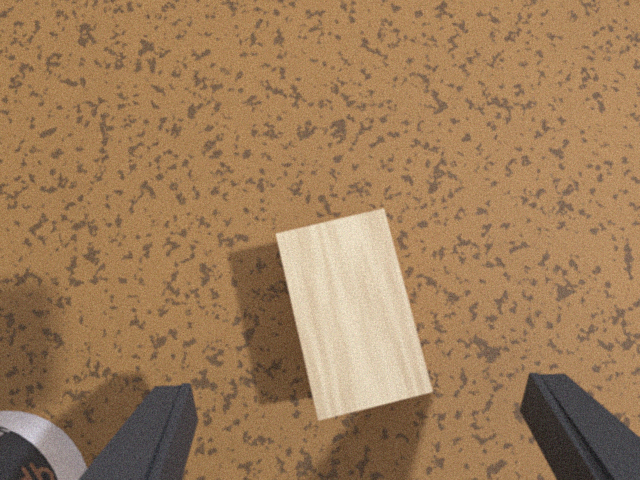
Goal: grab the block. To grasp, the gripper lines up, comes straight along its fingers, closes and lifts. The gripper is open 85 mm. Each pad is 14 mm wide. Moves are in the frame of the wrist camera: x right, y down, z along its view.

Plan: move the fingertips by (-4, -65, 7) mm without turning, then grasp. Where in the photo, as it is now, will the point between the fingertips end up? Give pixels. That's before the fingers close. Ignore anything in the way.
(342, 150)

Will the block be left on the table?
Yes.

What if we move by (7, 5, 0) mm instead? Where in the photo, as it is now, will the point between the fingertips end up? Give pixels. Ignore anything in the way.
(385, 414)

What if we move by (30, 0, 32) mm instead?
(441, 361)

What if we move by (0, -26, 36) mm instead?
(350, 283)

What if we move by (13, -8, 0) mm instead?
(410, 363)

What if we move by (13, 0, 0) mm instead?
(410, 396)

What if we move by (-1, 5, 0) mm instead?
(355, 416)

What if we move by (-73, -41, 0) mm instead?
(78, 235)
